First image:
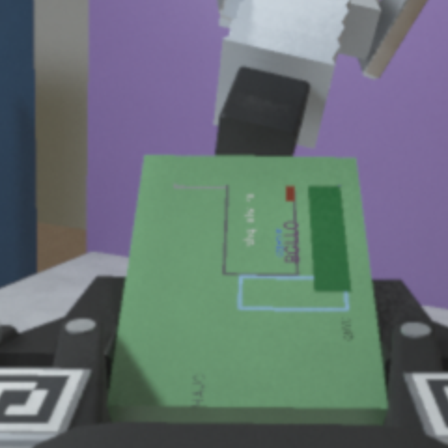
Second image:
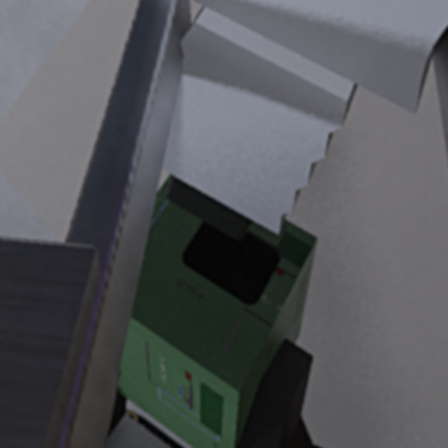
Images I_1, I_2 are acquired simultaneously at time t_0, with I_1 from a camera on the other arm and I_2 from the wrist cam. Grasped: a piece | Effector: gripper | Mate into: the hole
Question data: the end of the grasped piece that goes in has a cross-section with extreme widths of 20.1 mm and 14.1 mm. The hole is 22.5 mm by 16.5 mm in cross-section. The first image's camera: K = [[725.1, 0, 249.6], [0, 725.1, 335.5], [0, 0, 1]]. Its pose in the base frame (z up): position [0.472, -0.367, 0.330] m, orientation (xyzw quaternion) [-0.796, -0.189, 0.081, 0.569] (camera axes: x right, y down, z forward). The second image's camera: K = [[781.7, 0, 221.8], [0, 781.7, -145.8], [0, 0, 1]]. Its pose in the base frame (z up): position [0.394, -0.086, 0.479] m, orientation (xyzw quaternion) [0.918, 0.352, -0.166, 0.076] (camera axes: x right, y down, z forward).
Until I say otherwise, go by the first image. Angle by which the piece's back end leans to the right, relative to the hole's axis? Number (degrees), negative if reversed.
11
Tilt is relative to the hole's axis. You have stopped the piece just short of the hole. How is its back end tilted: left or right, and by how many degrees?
Right, 11°
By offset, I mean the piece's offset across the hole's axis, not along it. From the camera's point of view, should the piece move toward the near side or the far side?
Toward the far side.
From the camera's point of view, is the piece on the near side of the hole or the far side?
The near side.
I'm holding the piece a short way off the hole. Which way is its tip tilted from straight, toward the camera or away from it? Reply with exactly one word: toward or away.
toward
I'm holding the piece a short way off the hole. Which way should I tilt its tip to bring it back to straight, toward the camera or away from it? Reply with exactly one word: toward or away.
away
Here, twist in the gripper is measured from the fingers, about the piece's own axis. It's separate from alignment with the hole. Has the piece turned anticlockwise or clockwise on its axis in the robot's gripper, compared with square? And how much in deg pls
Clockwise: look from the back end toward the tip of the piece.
Clockwise, 18 degrees
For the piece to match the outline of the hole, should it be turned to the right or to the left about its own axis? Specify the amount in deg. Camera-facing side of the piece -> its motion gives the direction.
Left, 7 degrees
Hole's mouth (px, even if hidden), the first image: x=269, y=244
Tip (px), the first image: x=254, y=146
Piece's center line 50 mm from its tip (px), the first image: x=287, y=48
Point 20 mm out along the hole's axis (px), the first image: x=268, y=186
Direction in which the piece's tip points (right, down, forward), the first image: [-0.20, 0.75, -0.63]
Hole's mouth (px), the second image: x=231, y=256
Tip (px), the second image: x=214, y=194
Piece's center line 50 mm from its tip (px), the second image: x=267, y=72
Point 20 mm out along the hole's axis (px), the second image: x=234, y=216
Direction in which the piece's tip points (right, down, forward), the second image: [-0.21, 0.74, 0.64]
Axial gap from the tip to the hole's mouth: 31 mm
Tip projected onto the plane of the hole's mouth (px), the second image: x=212, y=259
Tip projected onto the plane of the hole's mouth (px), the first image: x=253, y=233
